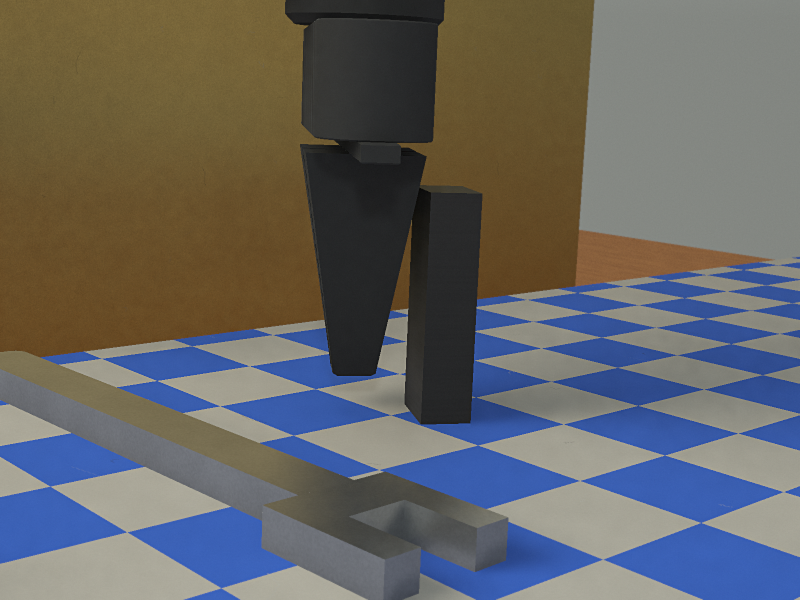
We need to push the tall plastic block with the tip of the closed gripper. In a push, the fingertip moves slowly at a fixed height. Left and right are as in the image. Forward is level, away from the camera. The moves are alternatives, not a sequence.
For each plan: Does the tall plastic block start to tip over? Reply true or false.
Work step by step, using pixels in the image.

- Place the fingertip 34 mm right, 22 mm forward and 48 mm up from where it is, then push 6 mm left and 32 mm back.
Center of mass: [441, 303]
Path: [452, 233] to [438, 245]
The push is 60 mm up, and the edge of the base is 15 mm past the center of mass.
Tipping takes table friction over about 0.2, and most tables have more.
Answer: true

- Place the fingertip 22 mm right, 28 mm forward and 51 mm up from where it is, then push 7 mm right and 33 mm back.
Center of mass: [441, 303]
Path: [419, 222] to [441, 234]
The push is 63 mm up, and the edge of the base is 13 mm past the center of mass.
Tipping takes table friction over about 0.2, and most tables have more.
Answer: true
